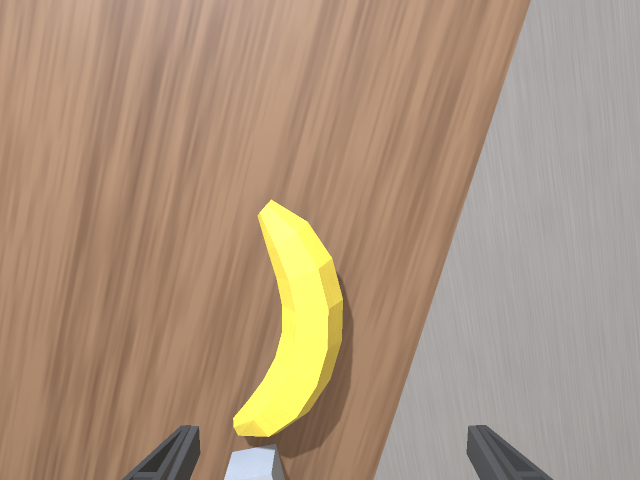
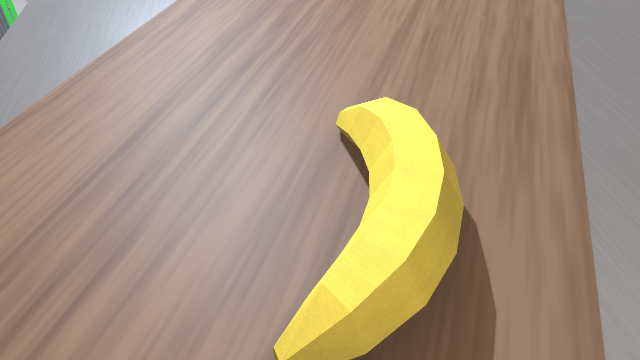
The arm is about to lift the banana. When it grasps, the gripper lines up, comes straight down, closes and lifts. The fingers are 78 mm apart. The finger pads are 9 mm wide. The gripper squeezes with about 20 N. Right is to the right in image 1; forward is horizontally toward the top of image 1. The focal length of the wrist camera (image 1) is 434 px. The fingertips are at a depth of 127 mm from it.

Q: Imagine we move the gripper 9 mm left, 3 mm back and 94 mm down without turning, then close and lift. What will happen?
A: It's held firmly, and lifts cleanly.

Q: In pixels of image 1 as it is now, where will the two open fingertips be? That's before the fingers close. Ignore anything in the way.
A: (231, 329) and (385, 329)

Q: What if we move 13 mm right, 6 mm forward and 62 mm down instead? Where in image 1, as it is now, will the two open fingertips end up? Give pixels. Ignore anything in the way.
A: (267, 337) and (448, 337)

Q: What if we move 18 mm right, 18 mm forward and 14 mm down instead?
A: (266, 360) and (511, 360)

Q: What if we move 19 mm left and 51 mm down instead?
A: (186, 362) and (378, 362)

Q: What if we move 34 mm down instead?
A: (224, 384) and (436, 383)

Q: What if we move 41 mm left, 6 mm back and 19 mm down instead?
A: (95, 420) and (326, 420)
